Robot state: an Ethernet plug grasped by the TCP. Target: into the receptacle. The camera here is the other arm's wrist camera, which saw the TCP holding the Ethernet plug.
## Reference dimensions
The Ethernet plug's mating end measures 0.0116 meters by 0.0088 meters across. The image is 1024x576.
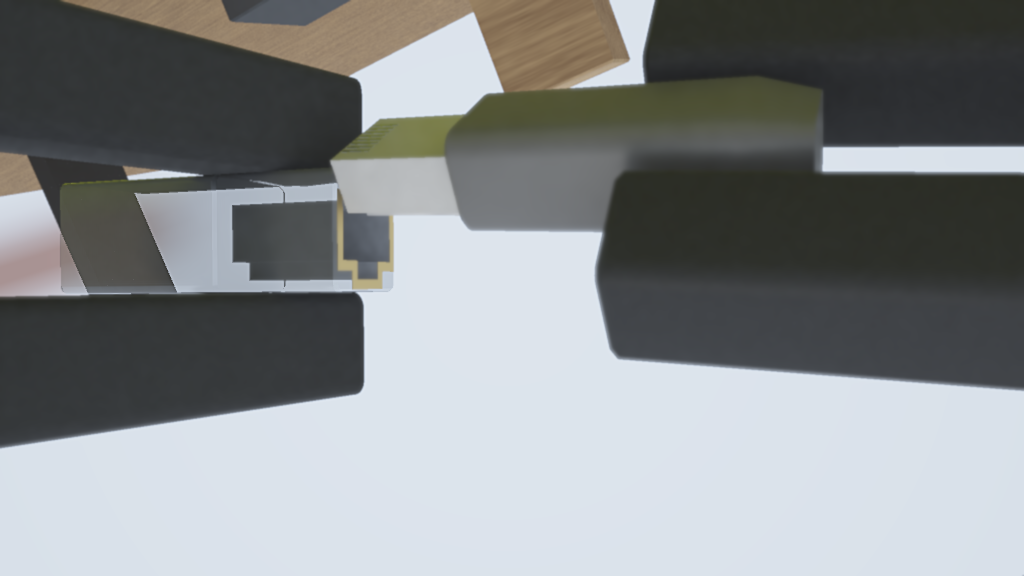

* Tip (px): (362, 164)
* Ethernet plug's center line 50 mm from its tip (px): (811, 152)
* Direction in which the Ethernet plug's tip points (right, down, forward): [-0.91, -0.04, 0.40]
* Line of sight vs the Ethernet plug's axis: 56°

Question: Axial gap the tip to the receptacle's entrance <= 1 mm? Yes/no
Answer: Yes
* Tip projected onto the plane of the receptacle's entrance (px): (356, 164)
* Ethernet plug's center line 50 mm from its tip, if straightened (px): (812, 137)
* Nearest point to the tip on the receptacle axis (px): (373, 232)

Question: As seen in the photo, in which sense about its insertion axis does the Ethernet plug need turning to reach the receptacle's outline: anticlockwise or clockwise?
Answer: clockwise

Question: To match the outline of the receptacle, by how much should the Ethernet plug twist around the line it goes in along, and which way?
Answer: Clockwise, 34°.

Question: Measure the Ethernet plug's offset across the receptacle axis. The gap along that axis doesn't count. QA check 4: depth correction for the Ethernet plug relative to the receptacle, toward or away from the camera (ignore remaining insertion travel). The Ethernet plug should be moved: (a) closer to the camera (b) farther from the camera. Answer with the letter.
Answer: b

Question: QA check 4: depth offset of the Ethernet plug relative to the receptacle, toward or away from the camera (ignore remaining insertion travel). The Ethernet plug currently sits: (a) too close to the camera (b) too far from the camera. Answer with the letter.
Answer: a

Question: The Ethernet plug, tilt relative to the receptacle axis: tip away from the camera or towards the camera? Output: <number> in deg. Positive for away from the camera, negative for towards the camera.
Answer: 6

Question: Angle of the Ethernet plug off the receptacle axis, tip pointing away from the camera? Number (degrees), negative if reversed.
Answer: 6

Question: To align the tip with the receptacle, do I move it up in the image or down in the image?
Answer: Down
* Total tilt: 6°
